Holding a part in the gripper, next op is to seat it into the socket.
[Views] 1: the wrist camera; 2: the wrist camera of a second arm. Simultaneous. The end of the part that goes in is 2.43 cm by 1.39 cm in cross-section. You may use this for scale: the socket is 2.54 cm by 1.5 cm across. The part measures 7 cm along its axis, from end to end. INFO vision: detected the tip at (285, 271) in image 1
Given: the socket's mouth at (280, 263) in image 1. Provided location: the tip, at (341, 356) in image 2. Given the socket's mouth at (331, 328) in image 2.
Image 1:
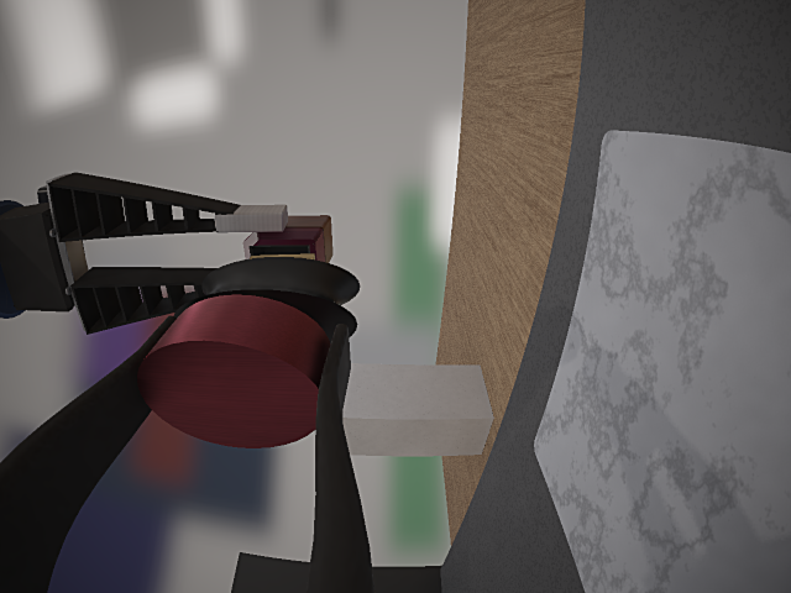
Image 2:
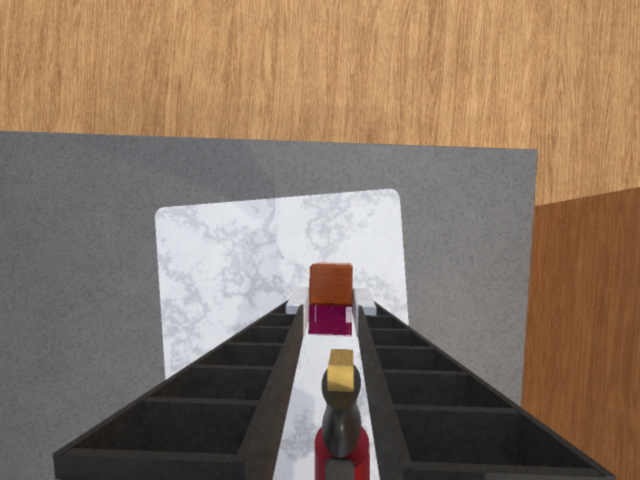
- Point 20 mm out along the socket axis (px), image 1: (265, 285)
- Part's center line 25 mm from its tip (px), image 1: (268, 302)
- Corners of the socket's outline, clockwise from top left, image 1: (251, 247), (307, 247), (310, 280), (256, 279)
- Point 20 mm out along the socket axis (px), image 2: (331, 364)
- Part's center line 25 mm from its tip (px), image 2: (341, 399)
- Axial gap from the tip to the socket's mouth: 18 mm
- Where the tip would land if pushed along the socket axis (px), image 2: (341, 325)
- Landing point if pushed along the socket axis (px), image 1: (297, 252)
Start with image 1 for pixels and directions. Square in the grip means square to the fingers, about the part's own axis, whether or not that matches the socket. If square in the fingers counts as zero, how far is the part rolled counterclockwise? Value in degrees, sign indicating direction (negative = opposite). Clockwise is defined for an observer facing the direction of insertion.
0
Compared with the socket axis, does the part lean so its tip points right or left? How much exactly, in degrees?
5 degrees left
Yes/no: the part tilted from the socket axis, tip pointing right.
No
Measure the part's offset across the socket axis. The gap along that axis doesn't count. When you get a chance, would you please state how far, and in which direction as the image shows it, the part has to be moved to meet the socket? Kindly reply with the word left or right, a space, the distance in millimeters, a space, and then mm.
left 8 mm
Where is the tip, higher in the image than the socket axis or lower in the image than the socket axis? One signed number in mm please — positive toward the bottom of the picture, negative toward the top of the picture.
-5
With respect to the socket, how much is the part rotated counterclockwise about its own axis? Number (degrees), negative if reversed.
0
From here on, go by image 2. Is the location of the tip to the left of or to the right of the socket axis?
Right
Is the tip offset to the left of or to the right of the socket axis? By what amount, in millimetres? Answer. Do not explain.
6 mm right
